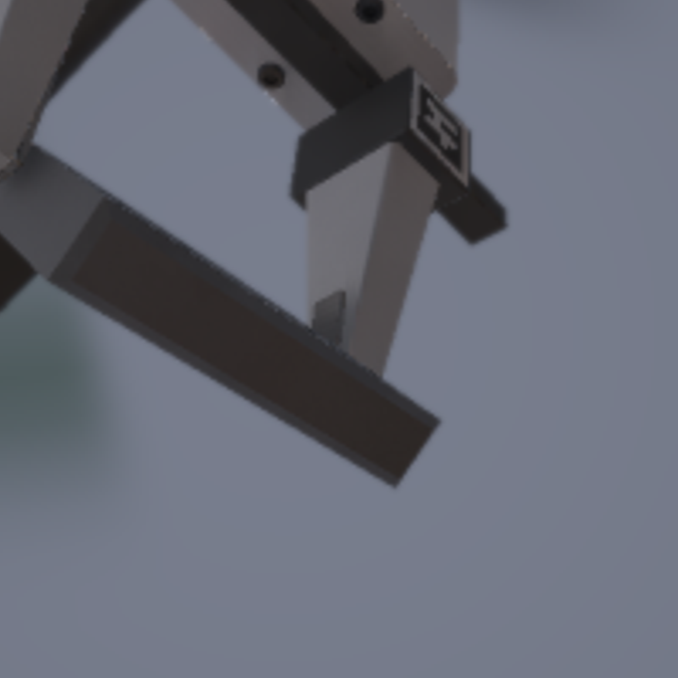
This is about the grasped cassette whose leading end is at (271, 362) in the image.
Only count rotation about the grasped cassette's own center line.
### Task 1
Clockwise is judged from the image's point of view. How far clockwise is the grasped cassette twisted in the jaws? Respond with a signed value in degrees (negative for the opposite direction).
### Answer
-6
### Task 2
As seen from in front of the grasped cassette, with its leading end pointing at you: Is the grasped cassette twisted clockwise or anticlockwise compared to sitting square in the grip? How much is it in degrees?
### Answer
6° anticlockwise
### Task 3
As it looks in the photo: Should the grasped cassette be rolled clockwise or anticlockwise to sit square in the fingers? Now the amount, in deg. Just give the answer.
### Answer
6° clockwise
